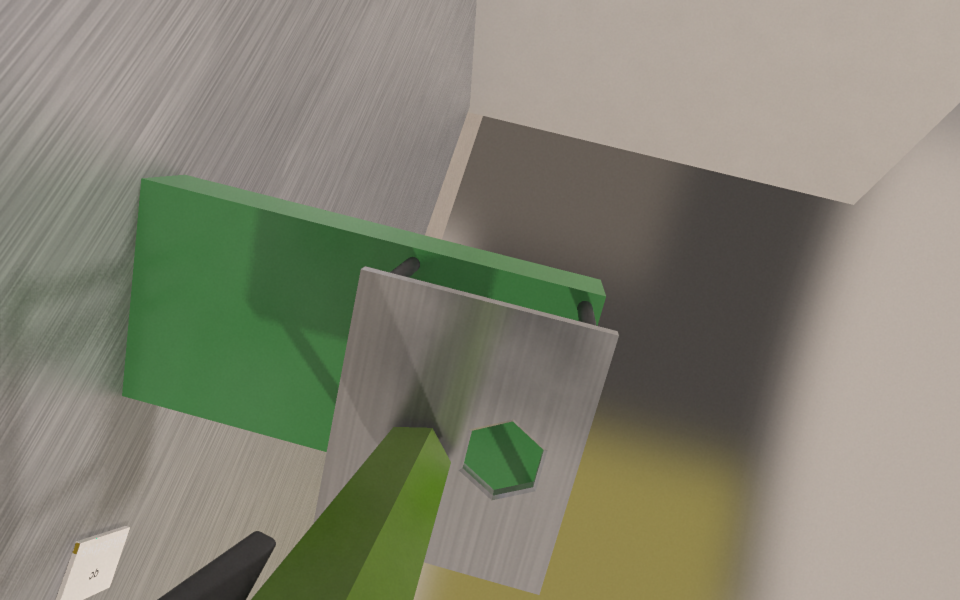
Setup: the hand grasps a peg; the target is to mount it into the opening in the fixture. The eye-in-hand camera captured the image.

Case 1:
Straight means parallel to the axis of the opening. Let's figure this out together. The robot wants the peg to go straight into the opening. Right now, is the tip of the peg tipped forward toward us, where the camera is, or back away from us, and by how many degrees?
Back away from us, 15 degrees.
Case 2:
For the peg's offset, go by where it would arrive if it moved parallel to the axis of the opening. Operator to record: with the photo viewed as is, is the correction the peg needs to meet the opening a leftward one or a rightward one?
Rightward
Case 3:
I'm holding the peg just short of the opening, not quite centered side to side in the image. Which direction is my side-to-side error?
Leftward.
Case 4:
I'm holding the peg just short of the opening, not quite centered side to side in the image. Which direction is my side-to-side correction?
Rightward.
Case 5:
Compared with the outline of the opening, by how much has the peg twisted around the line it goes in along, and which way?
Clockwise, 17°.
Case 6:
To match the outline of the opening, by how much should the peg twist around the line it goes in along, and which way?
Anticlockwise, 17°.
